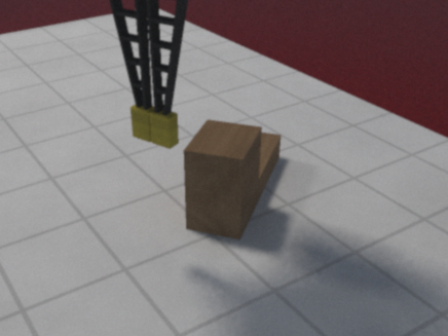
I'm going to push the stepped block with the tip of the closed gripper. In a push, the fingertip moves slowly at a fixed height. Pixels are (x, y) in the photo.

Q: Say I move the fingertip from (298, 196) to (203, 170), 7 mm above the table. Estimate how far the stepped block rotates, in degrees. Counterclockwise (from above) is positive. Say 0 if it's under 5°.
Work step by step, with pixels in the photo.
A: In the photo, it goes mostly left.
The center of mass is at (231, 173). Projected to the push's height, it's at (231, 191).
The push's line passes above the center of mass.
Pushing left, above the center of mass, turns it counterclockwise.
Answer: 54
